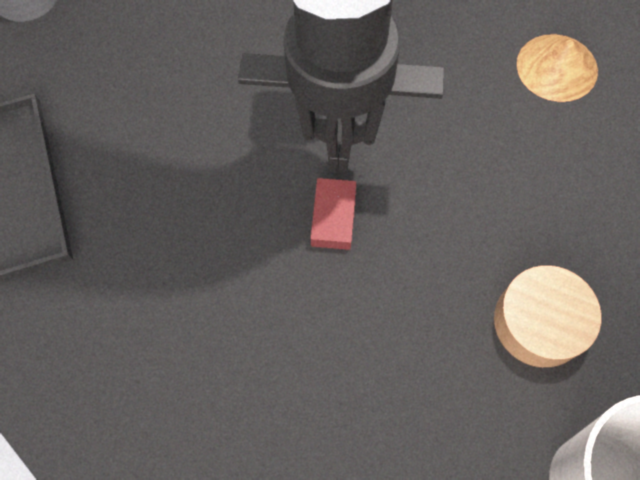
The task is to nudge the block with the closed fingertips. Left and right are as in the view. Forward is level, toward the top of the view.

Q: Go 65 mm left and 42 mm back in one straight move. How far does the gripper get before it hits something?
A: About 18 mm
